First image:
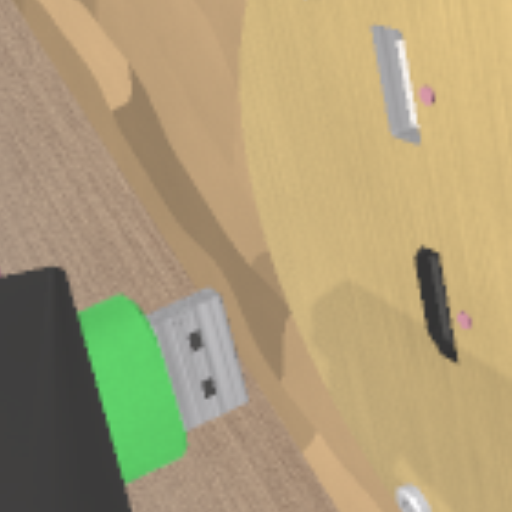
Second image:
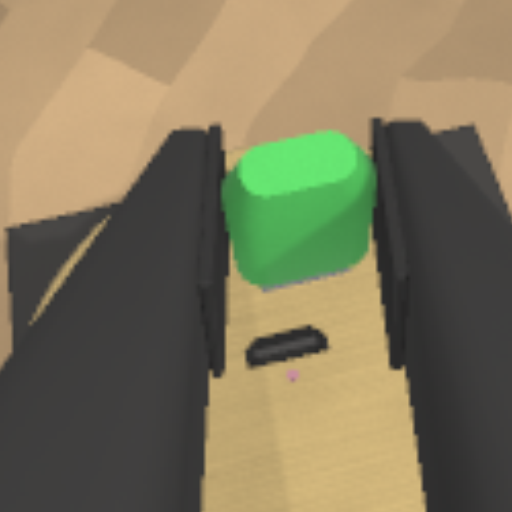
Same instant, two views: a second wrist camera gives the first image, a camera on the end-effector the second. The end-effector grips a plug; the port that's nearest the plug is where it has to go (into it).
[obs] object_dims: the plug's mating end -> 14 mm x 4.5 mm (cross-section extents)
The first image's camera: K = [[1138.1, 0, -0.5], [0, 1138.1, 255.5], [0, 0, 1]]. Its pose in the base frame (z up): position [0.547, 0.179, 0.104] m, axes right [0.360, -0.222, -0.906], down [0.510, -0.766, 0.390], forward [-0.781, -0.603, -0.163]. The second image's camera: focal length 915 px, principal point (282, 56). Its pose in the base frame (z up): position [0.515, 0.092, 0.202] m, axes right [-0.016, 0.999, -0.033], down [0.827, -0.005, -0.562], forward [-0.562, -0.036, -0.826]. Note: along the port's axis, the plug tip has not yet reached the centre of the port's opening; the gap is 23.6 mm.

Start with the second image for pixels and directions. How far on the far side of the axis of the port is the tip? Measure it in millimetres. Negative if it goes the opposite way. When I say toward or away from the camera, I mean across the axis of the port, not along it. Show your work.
The second image: tip at (302, 269), port at (285, 345)
The first image: tip at (226, 341), port at (434, 302)
Let g be the gap along the axis, d the offset away from the second image's camera, and s the offset to the right in the second image
s ≈ 3.7 mm
In the second image it looks 11.1 mm out along the axis: 0.29 g + 0.96 d - 0.04 s = 11.1
In the first image it looks 21.3 mm out along the axis: 0.89 g + 0.33 d - 0.32 s = 21.3
Solving: g = 23.6 mm, d = 4.6 mm
Final answer: 4.6
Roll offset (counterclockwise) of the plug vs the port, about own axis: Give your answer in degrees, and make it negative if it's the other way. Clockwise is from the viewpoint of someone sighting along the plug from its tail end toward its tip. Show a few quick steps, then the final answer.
Across its tip, its midline runs from (259, 279) to (345, 259)
Matched to the port, that would run from (259, 279) to (345, 259)
So it's rolled about 0°
Final answer: 0
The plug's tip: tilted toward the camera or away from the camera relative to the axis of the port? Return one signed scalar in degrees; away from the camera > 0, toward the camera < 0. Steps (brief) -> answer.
If it were straight, the plug would be seen about 21° from end-on
It's seen about 21° from end-on
Its tail end leans 21 - 21 = 0°
Final answer: 0
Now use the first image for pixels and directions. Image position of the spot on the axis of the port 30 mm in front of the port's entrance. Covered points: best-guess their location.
(202, 412)
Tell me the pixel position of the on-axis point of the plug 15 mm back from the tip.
(106, 396)
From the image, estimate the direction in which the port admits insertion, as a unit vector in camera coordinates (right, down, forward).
[0.91, -0.39, 0.16]
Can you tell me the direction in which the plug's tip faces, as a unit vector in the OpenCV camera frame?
[0.91, -0.39, 0.16]
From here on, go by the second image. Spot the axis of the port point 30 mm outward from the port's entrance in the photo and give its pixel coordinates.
(279, 285)
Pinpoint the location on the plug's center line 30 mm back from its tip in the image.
(299, 185)
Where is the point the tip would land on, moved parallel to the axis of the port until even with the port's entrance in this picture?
(304, 318)
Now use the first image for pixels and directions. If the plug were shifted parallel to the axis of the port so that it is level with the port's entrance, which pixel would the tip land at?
(406, 258)
